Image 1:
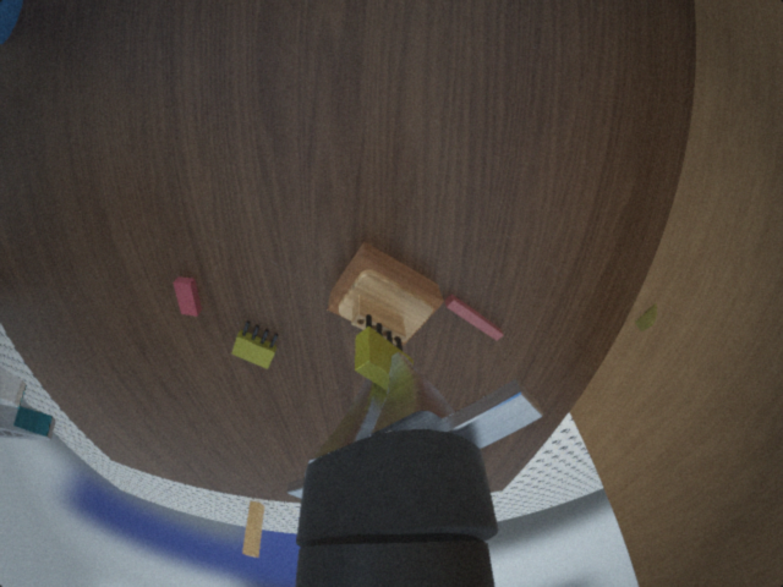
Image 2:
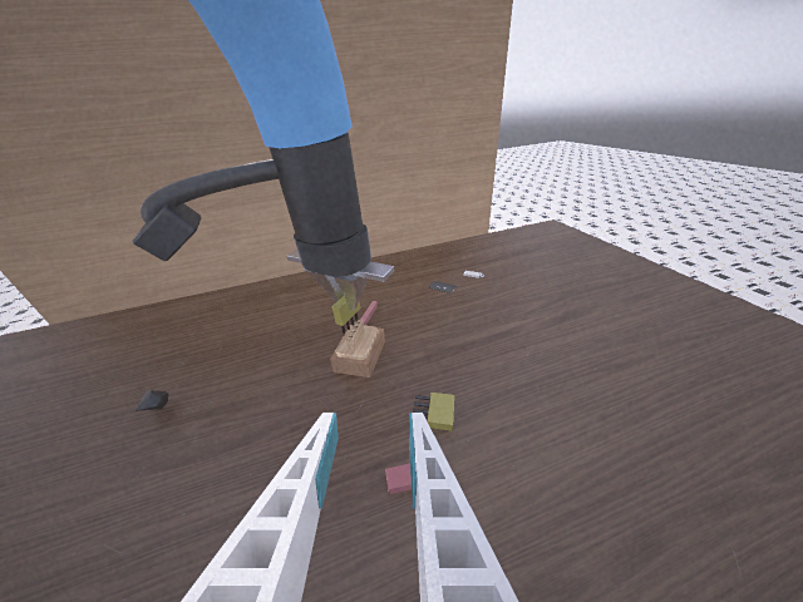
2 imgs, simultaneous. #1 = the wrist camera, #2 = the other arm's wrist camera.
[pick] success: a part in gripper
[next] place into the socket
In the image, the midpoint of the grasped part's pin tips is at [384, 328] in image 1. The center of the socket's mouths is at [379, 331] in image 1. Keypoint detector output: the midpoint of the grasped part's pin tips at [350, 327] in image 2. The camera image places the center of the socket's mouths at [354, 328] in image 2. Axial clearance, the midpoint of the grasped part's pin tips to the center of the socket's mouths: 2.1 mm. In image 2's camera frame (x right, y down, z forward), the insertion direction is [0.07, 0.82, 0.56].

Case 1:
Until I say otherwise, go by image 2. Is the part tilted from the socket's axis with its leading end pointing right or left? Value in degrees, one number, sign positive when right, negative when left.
0.0
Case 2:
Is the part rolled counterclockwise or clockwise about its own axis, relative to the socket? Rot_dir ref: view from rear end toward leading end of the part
Clockwise
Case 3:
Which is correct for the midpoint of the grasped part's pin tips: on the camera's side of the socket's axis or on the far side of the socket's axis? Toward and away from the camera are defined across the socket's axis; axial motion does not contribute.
Far side
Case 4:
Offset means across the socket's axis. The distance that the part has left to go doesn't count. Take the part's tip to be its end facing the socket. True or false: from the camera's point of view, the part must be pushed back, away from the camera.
False
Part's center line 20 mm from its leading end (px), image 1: [386, 354]
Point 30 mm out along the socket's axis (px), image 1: [381, 371]
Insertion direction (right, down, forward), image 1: [-0.06, -0.56, 0.83]
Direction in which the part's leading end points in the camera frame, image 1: [-0.06, -0.56, 0.83]
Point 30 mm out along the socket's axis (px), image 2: [350, 306]
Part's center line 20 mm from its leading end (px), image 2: [348, 312]
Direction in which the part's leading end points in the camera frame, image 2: [0.07, 0.82, 0.56]
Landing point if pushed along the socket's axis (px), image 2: [351, 328]
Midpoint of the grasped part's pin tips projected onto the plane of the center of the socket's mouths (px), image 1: [383, 326]
